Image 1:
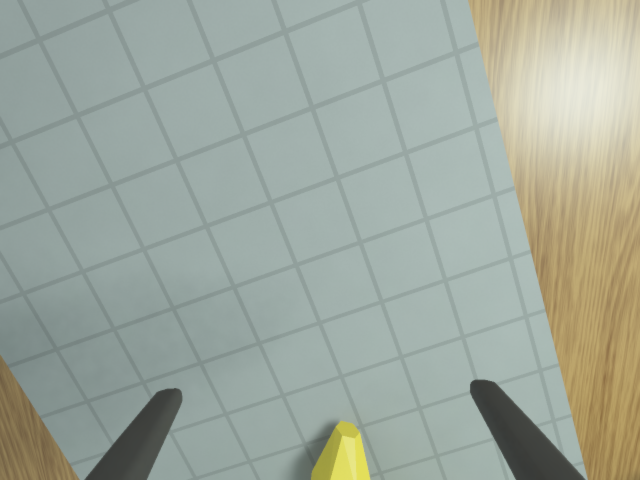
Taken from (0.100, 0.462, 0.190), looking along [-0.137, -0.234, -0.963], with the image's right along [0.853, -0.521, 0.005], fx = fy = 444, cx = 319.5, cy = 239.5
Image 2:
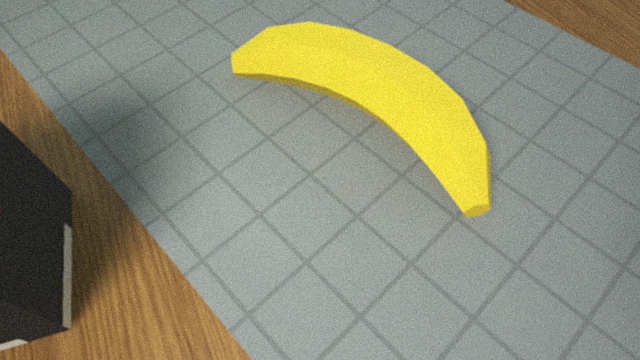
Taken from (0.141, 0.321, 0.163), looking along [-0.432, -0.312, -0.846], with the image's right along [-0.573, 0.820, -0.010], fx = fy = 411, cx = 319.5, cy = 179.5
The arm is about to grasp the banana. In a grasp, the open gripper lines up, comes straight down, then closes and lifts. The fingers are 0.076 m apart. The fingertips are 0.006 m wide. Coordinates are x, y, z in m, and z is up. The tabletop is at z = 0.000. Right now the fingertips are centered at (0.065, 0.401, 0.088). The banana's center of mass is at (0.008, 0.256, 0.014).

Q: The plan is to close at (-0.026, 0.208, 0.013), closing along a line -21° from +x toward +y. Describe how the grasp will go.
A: A finger hits the banana on the way in.
